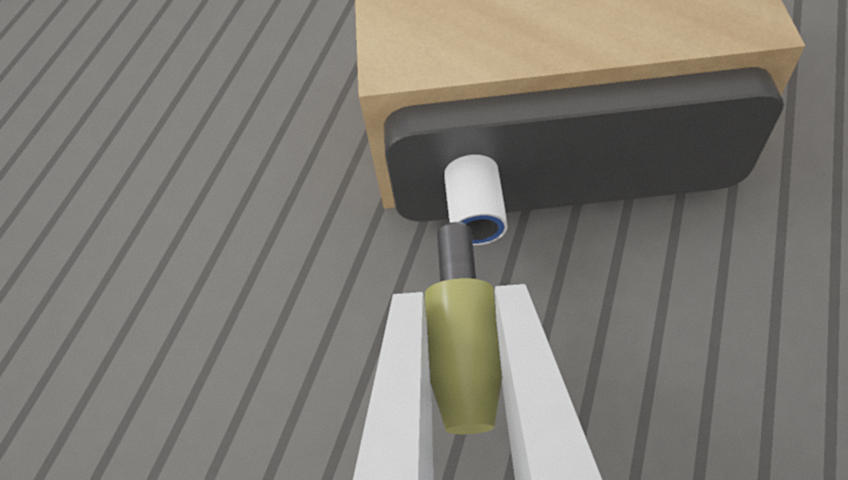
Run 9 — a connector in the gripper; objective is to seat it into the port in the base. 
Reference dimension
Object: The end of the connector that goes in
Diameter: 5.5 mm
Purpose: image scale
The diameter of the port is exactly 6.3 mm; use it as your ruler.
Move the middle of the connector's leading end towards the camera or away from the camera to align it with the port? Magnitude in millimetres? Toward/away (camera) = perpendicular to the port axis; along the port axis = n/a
4.7 mm away
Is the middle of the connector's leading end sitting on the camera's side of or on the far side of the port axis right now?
Camera's side
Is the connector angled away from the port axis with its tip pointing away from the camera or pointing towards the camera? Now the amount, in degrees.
6° towards
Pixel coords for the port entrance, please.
(479, 229)
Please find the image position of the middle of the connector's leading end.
(453, 227)
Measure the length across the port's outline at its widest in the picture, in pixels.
38
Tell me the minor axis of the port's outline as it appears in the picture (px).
21
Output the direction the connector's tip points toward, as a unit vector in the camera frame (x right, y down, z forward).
[-0.05, -0.90, 0.43]
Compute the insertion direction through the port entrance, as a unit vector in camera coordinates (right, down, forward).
[-0.08, -0.84, 0.53]
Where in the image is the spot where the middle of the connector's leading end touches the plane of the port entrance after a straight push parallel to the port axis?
(452, 216)
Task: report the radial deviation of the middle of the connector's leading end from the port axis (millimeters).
6.2
